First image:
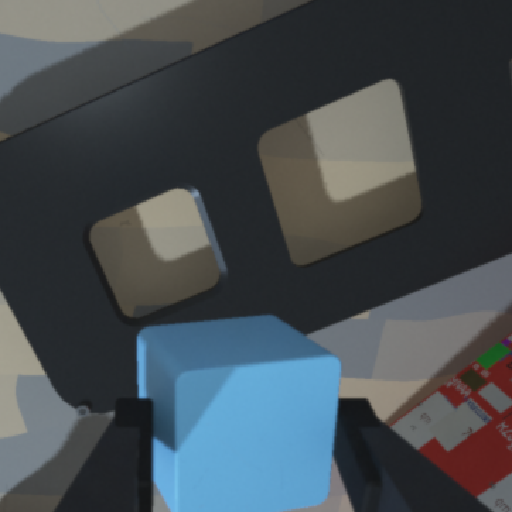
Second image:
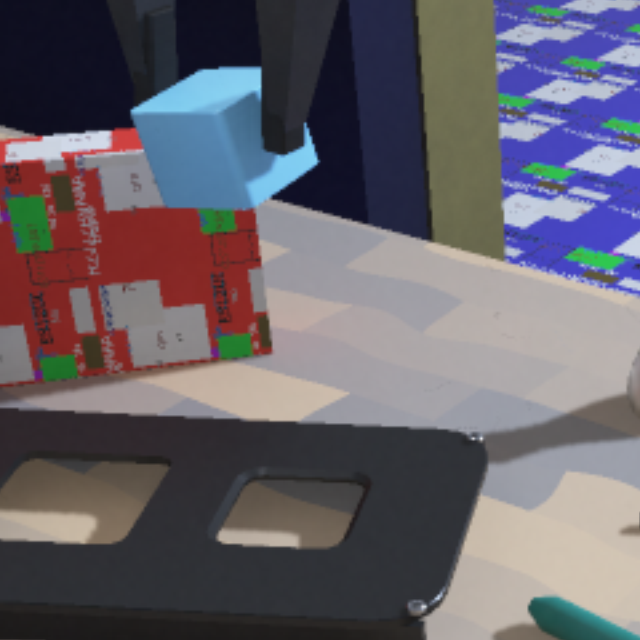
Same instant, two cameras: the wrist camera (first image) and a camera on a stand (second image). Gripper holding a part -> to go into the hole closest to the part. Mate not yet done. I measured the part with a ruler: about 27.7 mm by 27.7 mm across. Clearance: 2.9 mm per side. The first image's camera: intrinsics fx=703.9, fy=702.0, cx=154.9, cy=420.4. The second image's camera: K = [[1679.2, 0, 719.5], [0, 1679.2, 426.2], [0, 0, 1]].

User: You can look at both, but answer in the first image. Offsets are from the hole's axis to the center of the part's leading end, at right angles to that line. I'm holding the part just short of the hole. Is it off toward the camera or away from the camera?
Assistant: It's off toward the camera.
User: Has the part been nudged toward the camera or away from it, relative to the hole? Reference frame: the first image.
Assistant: Toward it
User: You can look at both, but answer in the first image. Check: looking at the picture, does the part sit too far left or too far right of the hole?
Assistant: Too far right
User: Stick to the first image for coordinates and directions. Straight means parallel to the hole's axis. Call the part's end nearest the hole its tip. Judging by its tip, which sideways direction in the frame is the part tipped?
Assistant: Left
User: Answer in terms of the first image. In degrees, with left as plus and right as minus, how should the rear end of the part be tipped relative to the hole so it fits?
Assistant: +11°
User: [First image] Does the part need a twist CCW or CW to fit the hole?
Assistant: It needs a 22° twist CCW.
